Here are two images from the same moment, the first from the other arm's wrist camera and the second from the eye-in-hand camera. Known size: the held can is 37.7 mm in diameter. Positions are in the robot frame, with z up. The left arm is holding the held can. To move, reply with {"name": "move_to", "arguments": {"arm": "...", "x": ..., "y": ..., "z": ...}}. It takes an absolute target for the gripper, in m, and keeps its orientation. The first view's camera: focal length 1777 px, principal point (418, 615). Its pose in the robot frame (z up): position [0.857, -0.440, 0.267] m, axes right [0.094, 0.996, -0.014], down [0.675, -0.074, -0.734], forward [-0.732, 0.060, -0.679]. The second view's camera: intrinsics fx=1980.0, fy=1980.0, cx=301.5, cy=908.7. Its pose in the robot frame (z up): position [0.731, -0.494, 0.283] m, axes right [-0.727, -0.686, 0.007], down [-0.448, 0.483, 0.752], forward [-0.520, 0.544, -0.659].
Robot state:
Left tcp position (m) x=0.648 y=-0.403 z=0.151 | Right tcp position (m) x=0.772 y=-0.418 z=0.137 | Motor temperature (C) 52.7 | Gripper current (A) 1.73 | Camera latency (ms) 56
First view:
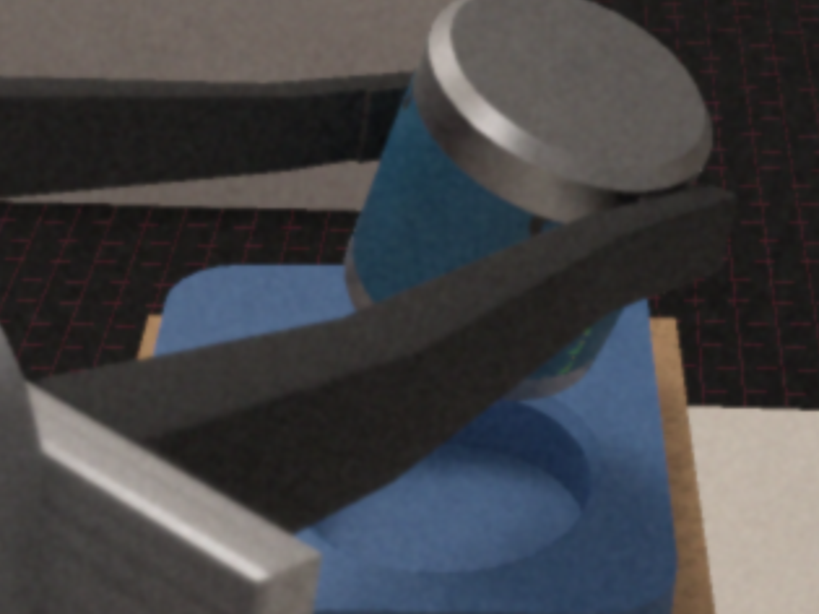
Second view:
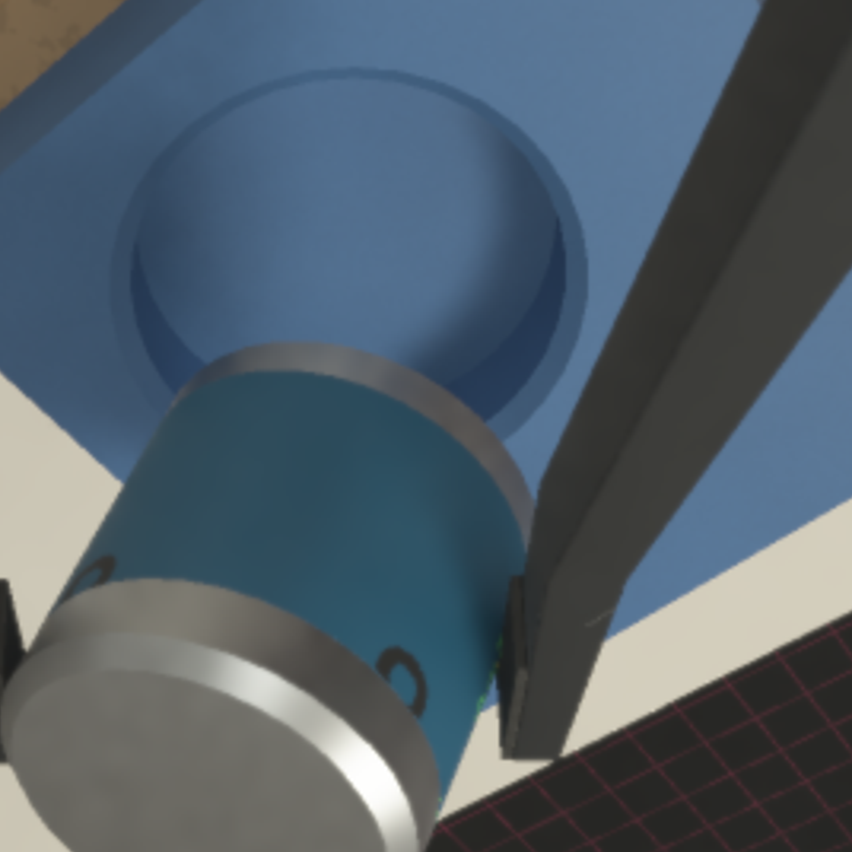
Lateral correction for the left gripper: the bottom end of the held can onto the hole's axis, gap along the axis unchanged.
{"name": "move_to", "arguments": {"arm": "left", "x": 0.652, "y": -0.407, "z": 0.151}}
